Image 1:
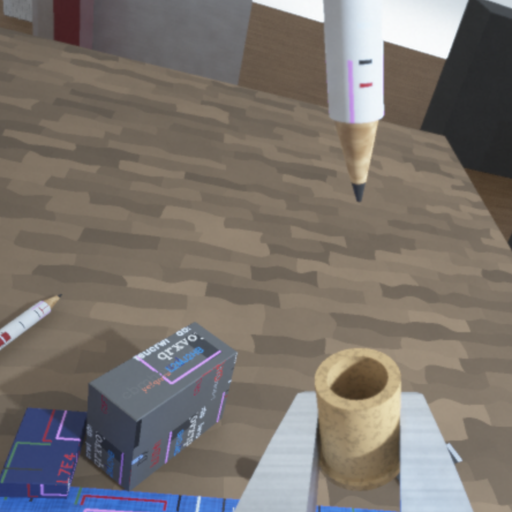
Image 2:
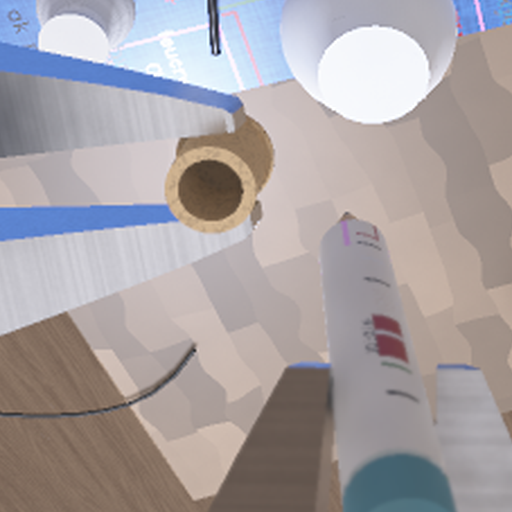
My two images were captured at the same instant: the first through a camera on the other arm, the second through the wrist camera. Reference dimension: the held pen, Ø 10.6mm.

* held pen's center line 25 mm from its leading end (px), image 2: [356, 267]
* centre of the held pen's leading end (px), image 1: [359, 201]

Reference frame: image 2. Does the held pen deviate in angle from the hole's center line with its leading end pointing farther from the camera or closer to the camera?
farther
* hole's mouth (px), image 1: [357, 377]
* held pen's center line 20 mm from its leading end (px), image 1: [355, 106]
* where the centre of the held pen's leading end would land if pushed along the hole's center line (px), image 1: [362, 296]

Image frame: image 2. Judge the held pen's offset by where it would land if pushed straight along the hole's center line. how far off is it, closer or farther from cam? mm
closer, 10.7 mm

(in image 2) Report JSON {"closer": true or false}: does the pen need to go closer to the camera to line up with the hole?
{"closer": false}
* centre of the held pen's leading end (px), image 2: [346, 214]
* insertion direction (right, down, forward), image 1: [0.00, 0.80, 0.60]
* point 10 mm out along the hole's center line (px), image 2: [203, 207]
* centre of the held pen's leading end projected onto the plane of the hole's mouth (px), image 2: [349, 171]

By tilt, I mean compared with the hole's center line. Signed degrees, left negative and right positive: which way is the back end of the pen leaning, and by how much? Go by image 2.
+4.1°

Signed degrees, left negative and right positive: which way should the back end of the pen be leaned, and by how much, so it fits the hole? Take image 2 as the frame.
-4.1°
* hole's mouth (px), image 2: [210, 190]
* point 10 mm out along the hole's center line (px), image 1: [355, 340]
